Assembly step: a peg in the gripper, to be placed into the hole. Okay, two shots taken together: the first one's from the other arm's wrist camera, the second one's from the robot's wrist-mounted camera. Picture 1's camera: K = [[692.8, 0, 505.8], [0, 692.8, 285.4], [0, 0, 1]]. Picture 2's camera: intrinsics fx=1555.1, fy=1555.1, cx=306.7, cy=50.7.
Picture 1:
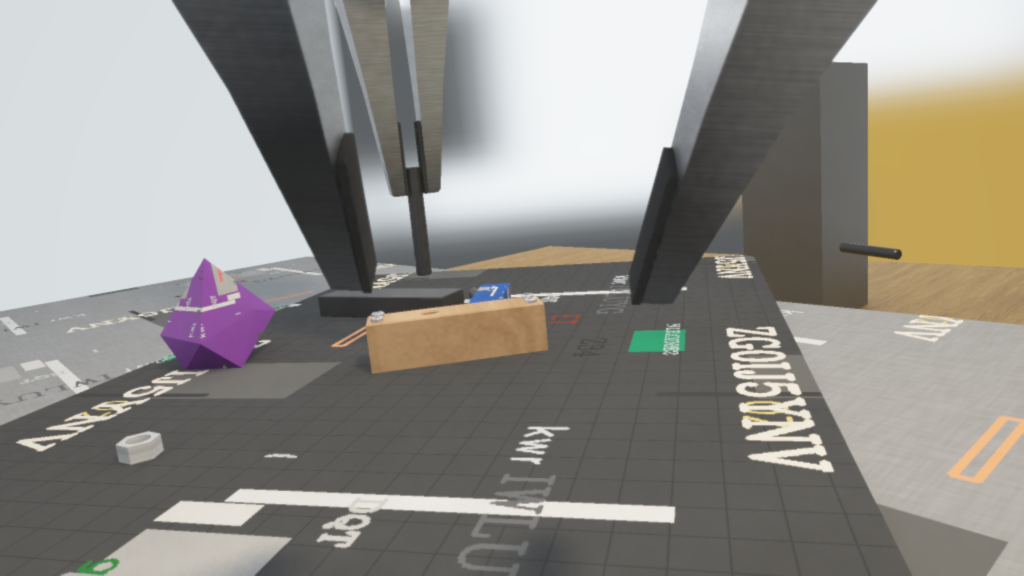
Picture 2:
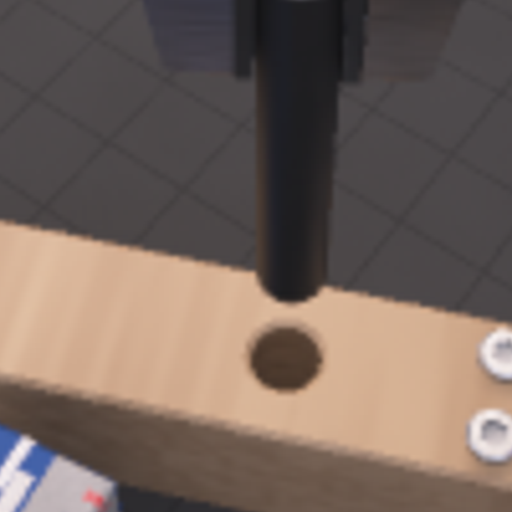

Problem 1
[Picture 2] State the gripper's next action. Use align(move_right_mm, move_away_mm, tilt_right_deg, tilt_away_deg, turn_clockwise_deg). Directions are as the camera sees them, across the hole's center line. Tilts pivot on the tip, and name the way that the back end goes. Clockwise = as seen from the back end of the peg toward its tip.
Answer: align(-0.2, 0.1, 0, 0, 0)
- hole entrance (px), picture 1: (429, 312)
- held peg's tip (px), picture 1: (424, 274)
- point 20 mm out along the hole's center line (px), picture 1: (424, 272)
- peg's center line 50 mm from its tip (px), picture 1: (412, 171)
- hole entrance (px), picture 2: (286, 356)
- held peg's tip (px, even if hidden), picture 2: (291, 276)
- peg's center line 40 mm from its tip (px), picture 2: (298, 48)
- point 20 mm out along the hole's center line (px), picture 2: (289, 270)
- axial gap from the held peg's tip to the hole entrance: 18.8 mm
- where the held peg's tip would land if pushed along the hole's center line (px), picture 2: (288, 357)
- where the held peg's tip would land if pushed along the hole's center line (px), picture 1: (428, 312)
